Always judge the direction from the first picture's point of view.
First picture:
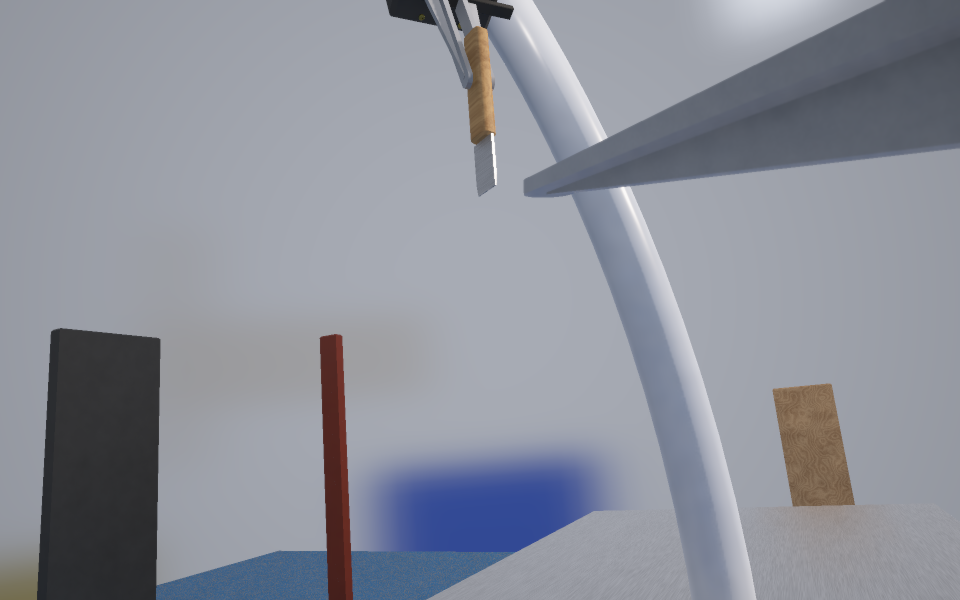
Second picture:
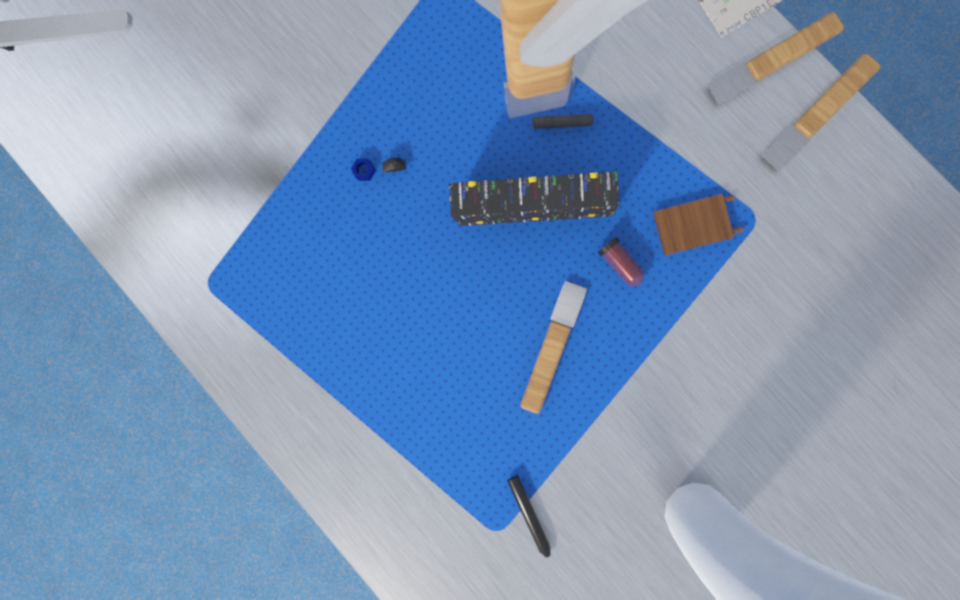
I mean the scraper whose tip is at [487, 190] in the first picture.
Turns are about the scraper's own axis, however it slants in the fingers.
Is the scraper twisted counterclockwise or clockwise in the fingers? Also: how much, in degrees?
Clockwise, 10°
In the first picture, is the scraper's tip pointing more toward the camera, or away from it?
Toward
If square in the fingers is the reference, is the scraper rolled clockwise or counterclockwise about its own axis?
Clockwise
